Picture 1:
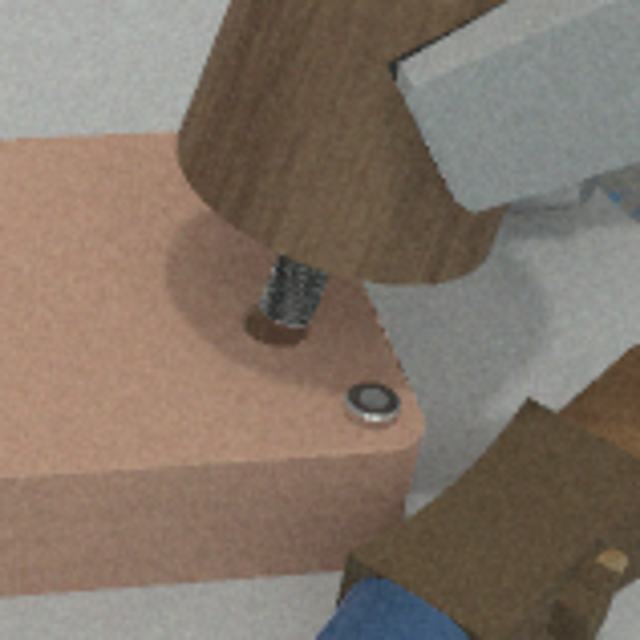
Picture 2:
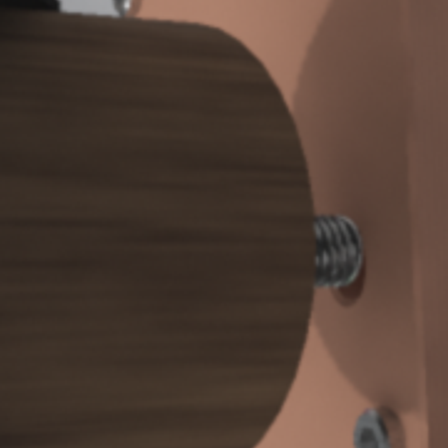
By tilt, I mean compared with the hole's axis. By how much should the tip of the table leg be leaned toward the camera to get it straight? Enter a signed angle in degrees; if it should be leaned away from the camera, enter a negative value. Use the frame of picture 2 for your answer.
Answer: 11°

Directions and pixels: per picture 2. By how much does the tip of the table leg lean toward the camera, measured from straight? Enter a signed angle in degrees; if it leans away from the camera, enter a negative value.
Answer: -11°

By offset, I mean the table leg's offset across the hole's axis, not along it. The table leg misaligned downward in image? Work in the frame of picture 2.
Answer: No

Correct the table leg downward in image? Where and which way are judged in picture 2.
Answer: Yes

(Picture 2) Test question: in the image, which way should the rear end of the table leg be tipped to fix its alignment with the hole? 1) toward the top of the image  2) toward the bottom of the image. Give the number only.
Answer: 2

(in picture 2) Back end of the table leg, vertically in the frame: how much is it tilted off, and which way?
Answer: 3°, up

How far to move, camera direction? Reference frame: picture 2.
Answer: 1 mm away from the camera.

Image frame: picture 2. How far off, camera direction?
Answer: 1 mm too close to the camera.

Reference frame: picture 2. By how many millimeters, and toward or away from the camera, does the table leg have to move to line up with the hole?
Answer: 1 mm away from the camera.
